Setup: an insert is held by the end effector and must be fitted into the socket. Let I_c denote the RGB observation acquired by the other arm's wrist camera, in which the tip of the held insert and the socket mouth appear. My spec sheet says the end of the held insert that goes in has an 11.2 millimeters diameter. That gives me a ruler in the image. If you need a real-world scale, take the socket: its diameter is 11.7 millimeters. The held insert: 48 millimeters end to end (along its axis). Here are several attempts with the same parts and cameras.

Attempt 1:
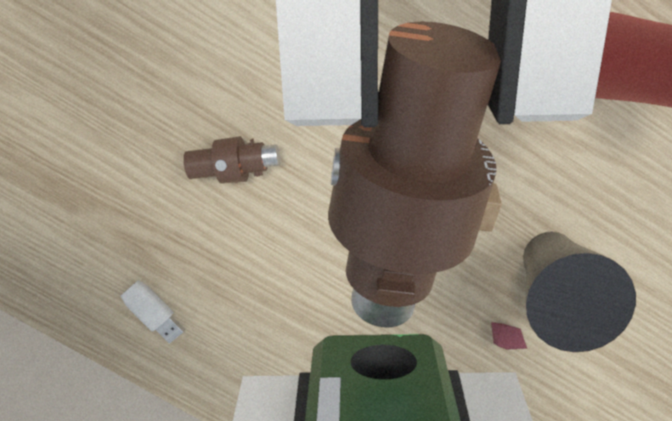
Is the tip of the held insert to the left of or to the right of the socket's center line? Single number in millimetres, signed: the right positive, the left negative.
-0.3
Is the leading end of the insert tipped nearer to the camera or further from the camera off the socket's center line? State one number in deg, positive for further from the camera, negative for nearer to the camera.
18
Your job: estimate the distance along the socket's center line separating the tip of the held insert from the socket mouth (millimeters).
9.0 mm

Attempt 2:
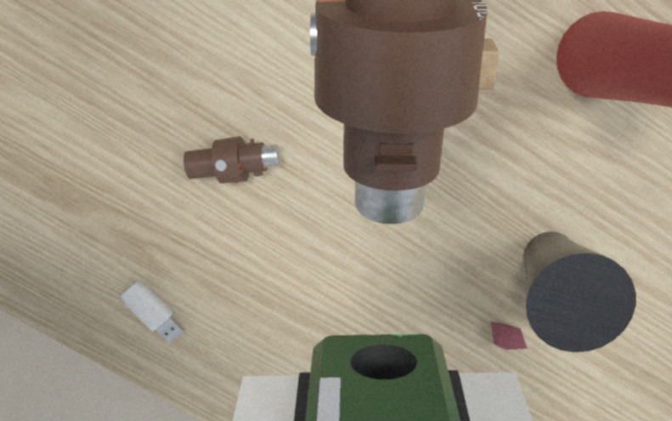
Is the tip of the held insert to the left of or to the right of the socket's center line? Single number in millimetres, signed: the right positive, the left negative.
0.9
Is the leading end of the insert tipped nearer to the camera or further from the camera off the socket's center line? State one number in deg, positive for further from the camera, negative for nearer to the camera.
14
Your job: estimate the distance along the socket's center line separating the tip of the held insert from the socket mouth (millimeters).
28.1 mm

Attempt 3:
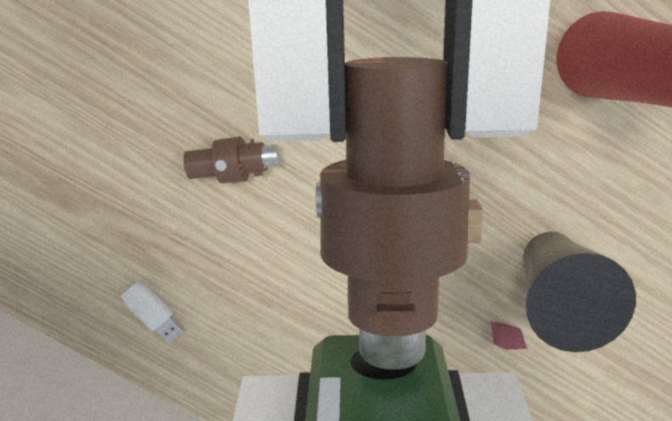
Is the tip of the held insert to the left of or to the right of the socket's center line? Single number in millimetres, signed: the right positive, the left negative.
1.5
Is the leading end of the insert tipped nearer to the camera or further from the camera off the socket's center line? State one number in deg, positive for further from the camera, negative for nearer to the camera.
0
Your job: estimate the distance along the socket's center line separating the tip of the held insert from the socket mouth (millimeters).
2.8 mm

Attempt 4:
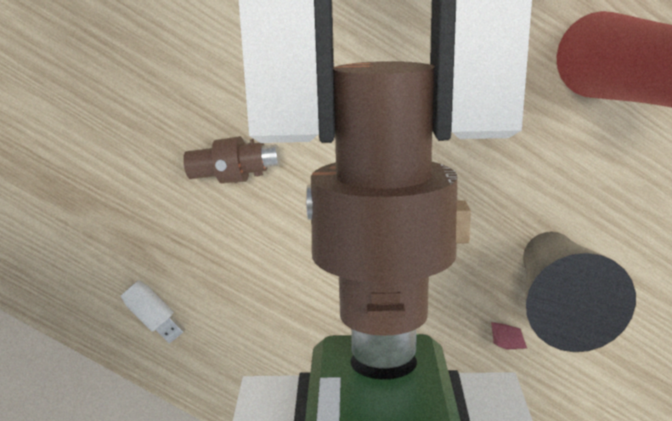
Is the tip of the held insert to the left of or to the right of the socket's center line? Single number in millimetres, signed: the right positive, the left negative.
0.0
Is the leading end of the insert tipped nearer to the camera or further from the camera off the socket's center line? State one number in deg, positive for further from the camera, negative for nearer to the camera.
0
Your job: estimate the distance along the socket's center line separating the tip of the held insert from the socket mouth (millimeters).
2.0 mm

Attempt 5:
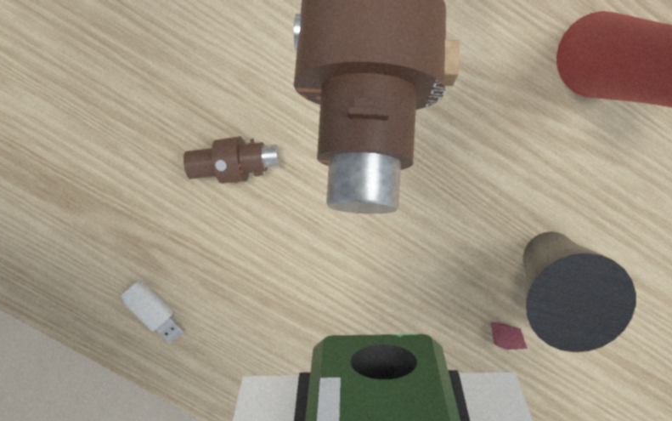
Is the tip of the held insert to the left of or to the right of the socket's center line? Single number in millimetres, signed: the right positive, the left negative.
-3.3
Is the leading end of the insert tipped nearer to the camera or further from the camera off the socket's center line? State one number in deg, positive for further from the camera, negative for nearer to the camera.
-28
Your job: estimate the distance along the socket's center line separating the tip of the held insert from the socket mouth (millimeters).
29.5 mm

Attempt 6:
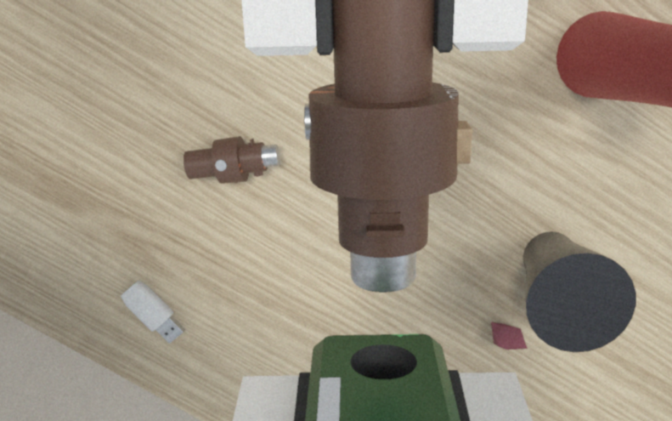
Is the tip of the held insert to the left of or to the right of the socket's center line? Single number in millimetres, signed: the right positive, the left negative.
-0.1
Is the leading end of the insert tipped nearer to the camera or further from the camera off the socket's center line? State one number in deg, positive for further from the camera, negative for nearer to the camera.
2
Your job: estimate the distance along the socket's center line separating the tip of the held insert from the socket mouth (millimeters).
14.2 mm

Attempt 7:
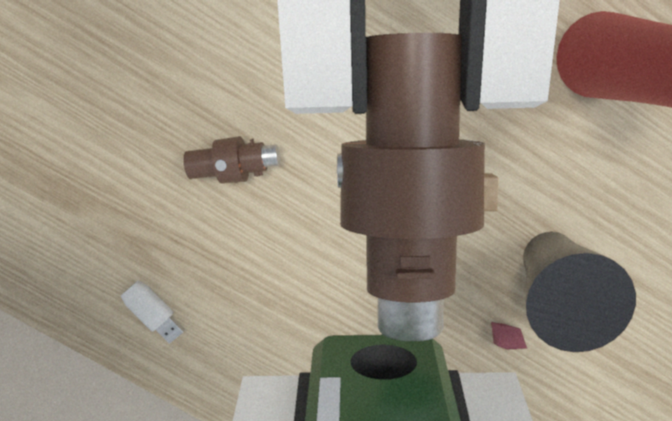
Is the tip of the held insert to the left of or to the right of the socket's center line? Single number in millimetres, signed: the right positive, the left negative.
4.6
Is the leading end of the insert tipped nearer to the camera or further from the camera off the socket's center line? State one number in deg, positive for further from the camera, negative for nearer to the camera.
-9
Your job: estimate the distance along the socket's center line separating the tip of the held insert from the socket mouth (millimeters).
6.1 mm

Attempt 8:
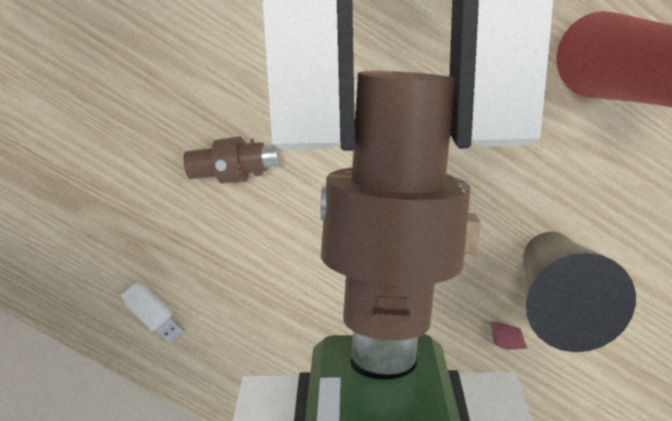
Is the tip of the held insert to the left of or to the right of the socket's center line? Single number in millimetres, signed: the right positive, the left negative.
0.0
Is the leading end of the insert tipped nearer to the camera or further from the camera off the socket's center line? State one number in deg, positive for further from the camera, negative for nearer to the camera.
-3
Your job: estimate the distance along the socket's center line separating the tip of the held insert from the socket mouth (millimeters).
0.6 mm
